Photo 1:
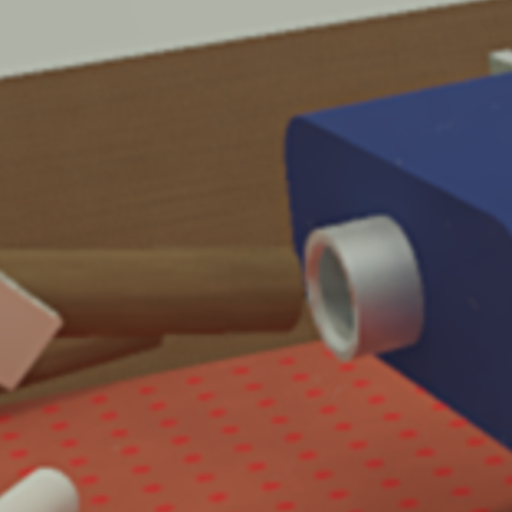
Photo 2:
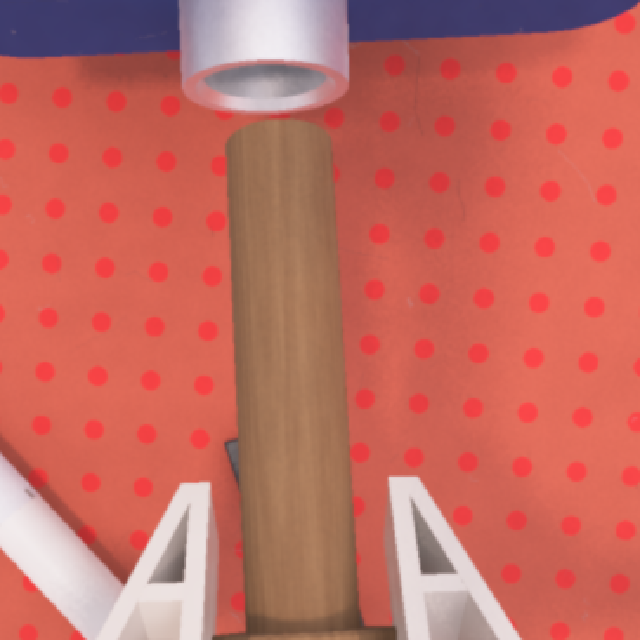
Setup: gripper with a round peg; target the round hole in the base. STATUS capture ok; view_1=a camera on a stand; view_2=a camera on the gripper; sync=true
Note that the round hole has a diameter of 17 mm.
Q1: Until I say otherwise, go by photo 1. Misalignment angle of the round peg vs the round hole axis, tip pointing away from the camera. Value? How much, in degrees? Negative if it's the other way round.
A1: 6
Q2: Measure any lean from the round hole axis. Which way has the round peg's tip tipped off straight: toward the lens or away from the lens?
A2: Away from the lens, by 6°.
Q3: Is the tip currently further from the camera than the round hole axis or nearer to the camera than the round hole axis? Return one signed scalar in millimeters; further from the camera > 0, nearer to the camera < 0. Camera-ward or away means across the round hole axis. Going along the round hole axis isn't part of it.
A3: -2.8
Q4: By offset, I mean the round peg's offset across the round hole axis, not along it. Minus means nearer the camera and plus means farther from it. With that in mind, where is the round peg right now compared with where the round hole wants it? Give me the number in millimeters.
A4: -2.8 mm
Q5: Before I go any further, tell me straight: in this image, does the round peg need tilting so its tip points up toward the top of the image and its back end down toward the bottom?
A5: Yes
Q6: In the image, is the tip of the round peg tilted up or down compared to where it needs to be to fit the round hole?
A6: down
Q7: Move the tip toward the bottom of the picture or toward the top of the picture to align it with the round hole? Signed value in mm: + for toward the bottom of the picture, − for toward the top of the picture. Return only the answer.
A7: 2.7
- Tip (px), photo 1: (286, 289)
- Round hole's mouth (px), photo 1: (331, 295)
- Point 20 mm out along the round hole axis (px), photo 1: (225, 320)
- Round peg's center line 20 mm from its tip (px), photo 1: (179, 291)
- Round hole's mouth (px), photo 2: (265, 89)
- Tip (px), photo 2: (278, 146)
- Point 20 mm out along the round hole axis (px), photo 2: (271, 234)
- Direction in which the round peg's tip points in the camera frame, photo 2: [-0.05, -0.99, 0.15]
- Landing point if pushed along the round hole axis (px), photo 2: (276, 80)
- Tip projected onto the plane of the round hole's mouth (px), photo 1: (333, 279)
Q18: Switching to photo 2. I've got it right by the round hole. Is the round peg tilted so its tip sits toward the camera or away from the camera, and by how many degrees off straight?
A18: Tip away from the camera, 13°
